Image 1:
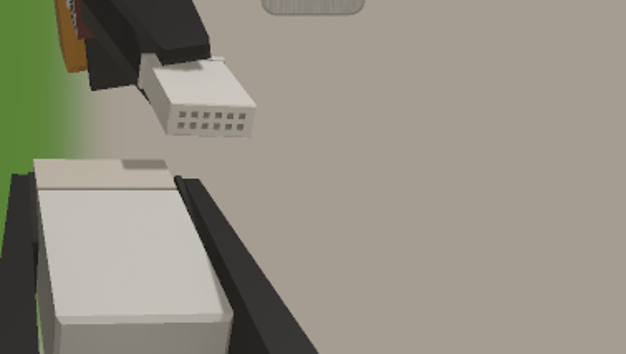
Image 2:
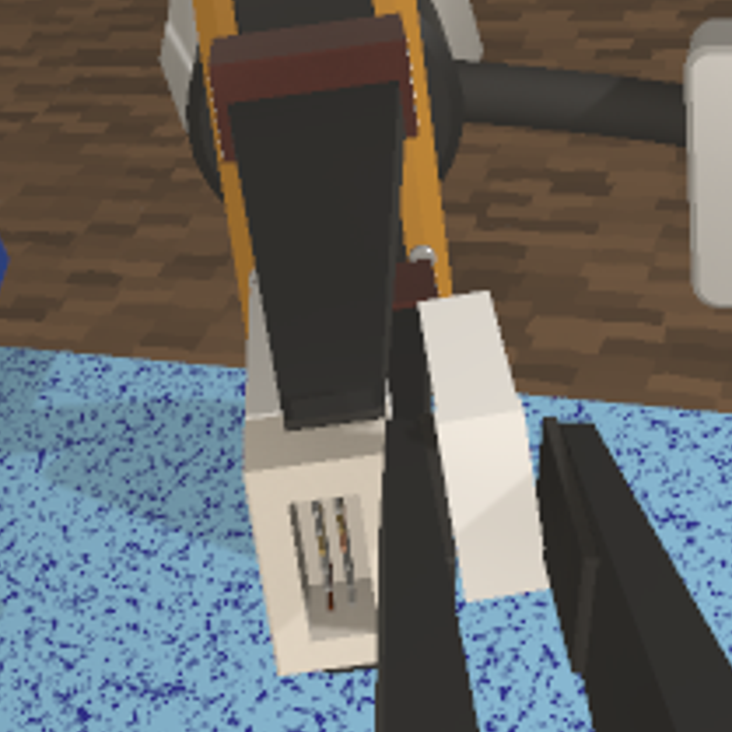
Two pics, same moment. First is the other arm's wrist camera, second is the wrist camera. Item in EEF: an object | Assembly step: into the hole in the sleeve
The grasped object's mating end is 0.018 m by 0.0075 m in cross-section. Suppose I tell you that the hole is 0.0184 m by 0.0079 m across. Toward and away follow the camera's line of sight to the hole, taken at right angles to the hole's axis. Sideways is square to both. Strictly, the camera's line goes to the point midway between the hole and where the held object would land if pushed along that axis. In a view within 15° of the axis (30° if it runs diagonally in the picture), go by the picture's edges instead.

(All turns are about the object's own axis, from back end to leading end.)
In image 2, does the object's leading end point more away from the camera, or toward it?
away

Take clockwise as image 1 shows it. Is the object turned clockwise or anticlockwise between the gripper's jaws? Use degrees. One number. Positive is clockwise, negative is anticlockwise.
+11.9

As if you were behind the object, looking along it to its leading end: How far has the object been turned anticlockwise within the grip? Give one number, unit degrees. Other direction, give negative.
+11.9

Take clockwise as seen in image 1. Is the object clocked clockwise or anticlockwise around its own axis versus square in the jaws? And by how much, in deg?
clockwise, 11.9 degrees

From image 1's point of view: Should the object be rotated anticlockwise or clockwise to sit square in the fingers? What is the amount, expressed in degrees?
anticlockwise, 11.9 degrees
